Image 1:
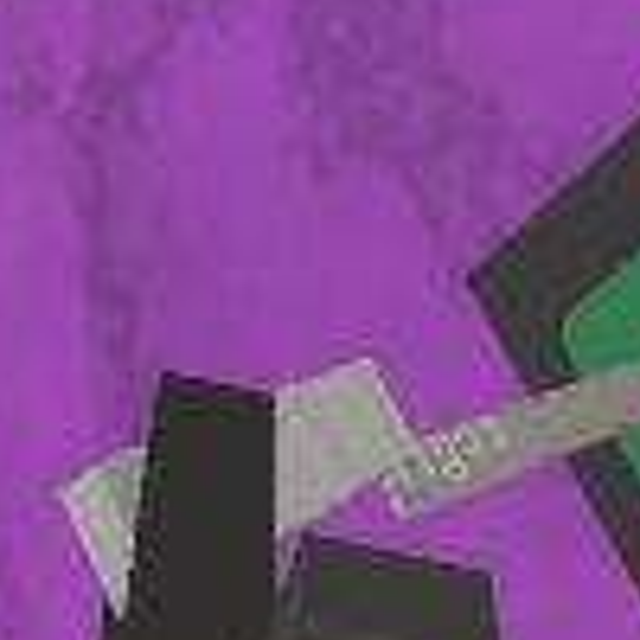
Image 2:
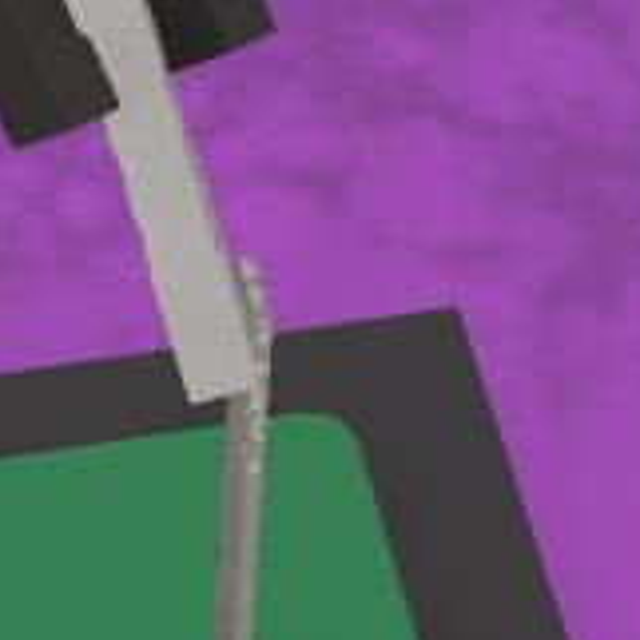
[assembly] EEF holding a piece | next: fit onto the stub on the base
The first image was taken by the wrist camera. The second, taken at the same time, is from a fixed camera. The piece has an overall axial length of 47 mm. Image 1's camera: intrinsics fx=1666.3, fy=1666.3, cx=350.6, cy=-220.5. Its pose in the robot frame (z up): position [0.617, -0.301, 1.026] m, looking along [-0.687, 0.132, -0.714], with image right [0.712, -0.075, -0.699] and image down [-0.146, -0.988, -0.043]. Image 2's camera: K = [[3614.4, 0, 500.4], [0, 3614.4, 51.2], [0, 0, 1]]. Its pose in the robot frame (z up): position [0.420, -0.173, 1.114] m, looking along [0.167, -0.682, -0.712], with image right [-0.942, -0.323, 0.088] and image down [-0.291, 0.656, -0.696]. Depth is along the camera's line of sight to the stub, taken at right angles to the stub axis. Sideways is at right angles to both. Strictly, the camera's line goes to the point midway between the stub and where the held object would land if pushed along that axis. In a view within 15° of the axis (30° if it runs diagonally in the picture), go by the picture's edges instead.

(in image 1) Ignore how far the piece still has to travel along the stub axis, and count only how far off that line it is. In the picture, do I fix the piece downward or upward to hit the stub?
Fix it downward in the picture.

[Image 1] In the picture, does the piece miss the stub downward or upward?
It misses upward in the picture.

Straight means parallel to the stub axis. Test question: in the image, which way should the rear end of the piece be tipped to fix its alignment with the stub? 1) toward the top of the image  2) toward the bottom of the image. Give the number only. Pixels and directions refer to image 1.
1

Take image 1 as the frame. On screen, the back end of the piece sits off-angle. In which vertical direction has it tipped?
Down

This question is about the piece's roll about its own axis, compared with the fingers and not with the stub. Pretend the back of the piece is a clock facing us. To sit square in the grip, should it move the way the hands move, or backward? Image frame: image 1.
It should move backward, 29°.

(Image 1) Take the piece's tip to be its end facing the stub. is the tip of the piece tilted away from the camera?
yes
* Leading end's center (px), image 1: (376, 414)
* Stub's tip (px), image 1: (389, 487)
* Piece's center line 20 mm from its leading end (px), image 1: (278, 461)
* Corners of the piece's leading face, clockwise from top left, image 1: (332, 381), (368, 355), (422, 449), (384, 475)
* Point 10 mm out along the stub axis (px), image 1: (324, 512)
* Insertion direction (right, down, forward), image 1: [0.70, 0.04, 0.71]
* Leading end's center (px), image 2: (215, 348)
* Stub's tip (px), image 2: (254, 289)
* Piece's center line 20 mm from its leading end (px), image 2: (160, 169)
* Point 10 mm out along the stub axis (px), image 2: (259, 207)
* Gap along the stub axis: 0.0013 m
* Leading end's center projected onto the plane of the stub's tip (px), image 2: (214, 358)
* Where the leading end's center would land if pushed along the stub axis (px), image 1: (384, 412)

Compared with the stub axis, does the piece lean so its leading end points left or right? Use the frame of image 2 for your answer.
Right
